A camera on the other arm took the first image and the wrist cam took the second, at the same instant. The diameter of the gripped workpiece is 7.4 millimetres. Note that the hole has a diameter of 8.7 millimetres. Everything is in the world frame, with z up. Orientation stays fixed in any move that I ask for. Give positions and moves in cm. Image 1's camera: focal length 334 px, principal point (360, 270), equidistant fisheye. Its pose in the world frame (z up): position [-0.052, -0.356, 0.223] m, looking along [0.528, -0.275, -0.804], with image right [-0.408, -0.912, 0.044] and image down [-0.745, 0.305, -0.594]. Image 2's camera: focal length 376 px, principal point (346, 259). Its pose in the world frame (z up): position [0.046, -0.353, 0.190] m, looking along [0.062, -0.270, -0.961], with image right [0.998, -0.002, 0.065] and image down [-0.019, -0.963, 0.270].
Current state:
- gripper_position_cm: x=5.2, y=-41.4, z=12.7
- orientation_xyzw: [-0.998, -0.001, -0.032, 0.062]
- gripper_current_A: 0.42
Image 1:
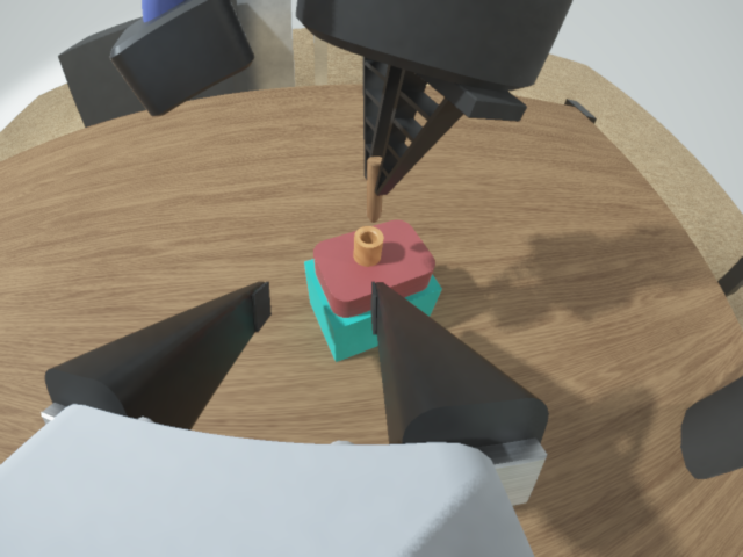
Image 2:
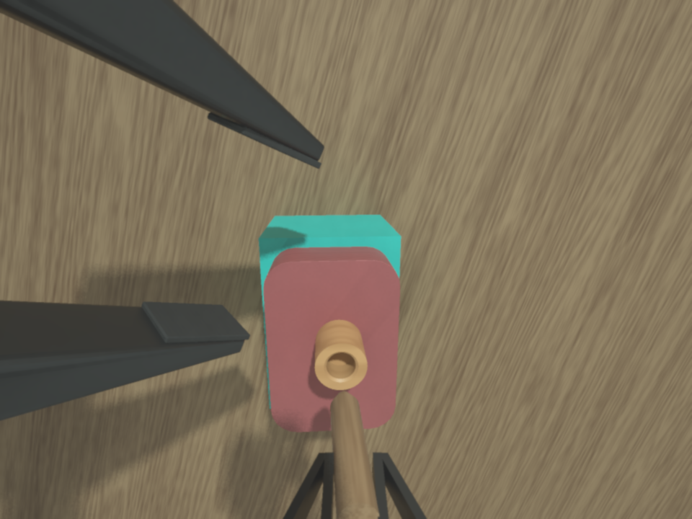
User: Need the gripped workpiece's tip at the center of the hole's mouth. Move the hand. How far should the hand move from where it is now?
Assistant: x=0.0, y=0.2, z=-1.1
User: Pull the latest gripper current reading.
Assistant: 0.42 A
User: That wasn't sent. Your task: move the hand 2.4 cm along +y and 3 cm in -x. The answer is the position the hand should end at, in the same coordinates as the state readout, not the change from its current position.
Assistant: x=2.2, y=-39.0, z=12.7
